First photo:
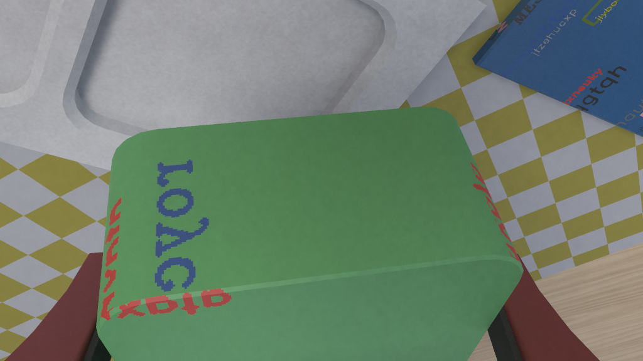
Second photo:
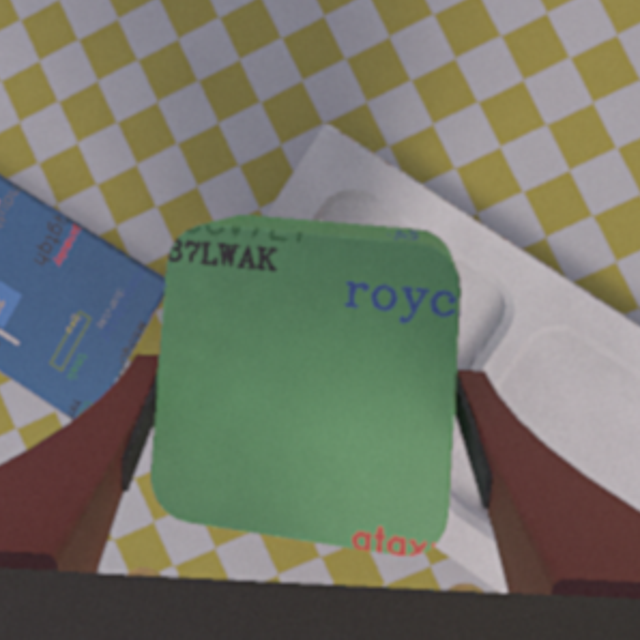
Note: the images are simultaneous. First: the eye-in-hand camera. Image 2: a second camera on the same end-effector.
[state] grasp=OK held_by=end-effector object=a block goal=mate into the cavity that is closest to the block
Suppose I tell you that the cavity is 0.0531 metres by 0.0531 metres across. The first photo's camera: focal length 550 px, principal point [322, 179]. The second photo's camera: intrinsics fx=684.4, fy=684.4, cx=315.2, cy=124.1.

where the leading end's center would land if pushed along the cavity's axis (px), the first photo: [275, 93]
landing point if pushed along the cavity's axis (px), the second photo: [337, 302]
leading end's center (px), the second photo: [322, 346]
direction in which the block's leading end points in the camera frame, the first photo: [-0.17, -0.77, 0.62]
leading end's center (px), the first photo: [292, 221]
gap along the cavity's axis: 35.9 mm
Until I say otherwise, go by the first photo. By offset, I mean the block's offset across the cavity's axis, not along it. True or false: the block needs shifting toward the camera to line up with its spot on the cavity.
True
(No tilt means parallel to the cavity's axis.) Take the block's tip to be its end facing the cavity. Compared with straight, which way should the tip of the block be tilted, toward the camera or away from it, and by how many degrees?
Away from the camera, 3°
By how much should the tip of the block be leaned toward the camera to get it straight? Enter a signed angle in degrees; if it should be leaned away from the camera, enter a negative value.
-3°
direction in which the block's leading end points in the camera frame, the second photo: [0.15, 0.06, 0.99]
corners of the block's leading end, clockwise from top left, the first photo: [99, 131], [469, 100], [409, 276], [166, 308]
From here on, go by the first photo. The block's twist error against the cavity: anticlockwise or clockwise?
The twist error is anticlockwise.
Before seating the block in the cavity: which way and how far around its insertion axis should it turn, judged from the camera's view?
clockwise 29°
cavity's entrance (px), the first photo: [229, 76]
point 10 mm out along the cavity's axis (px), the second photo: [372, 338]
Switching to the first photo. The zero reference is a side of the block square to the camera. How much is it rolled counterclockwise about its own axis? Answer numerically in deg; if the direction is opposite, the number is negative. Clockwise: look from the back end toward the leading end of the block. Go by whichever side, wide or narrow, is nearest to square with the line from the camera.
-5
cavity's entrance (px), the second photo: [373, 326]
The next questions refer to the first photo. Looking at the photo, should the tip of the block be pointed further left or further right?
It should be pointed further right.
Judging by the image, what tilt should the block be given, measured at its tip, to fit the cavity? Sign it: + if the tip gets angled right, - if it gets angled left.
2°
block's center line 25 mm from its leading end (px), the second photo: [302, 383]
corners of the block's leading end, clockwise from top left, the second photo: [212, 211], [456, 231], [441, 490], [193, 456]
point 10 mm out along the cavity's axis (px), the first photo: [230, 106]
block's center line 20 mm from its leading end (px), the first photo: [309, 327]
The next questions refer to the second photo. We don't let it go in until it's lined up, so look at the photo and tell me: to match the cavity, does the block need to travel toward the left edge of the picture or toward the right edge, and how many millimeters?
Toward the right edge, 10.5 mm
